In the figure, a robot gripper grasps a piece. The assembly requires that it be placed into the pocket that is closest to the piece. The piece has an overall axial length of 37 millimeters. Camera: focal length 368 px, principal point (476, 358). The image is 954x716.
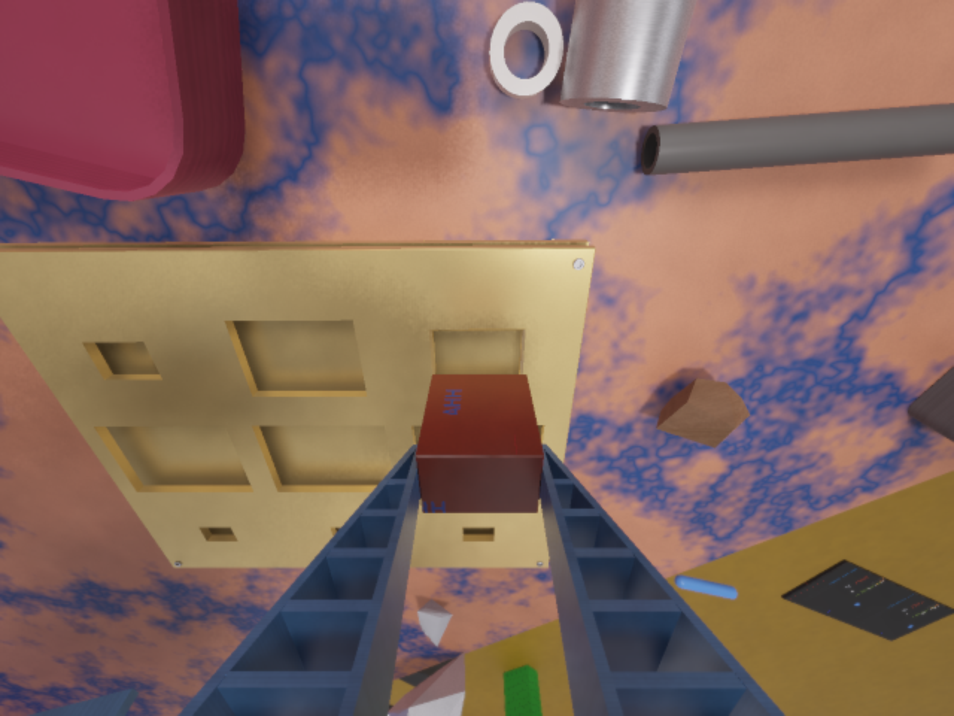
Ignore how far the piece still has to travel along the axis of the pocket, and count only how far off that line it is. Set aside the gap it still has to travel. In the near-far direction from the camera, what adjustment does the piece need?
Move it farther from the camera.
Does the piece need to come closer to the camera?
No.
